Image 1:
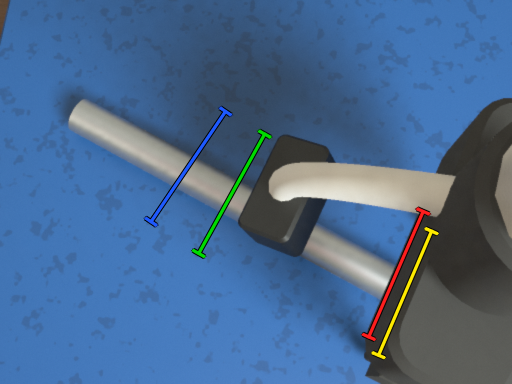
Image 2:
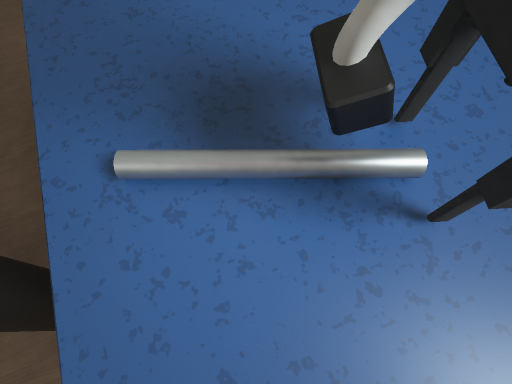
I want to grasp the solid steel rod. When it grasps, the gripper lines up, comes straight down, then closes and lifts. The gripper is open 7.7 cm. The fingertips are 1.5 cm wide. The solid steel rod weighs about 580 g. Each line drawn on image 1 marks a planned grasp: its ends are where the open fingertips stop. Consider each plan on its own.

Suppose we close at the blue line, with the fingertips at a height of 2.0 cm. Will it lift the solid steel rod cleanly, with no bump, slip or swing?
No.

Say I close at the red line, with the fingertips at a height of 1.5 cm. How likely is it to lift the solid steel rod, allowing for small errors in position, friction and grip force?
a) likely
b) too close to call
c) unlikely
c

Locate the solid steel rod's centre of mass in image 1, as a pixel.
(235, 199)
